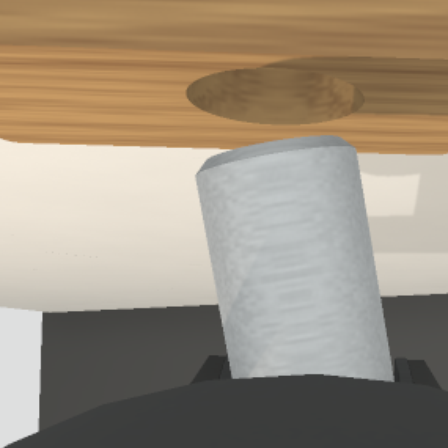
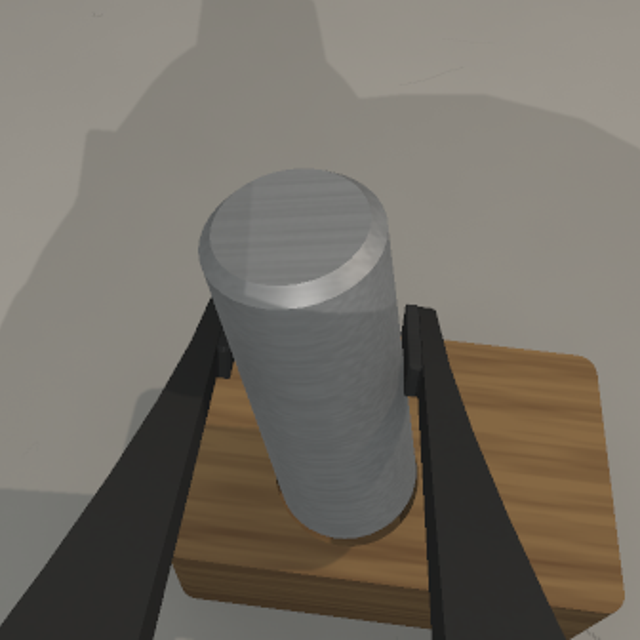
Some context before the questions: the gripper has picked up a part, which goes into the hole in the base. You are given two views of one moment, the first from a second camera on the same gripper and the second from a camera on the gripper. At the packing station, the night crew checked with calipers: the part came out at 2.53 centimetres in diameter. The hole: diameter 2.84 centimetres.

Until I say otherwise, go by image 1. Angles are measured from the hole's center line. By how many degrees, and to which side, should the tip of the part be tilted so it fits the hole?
11° to the right
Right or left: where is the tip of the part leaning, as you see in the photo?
left
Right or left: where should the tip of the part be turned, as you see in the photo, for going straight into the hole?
right
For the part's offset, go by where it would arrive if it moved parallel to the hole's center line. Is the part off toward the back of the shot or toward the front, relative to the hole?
Toward the front
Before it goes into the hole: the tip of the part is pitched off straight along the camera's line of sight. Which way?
Toward the lens
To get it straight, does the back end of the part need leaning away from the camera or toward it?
Toward the camera
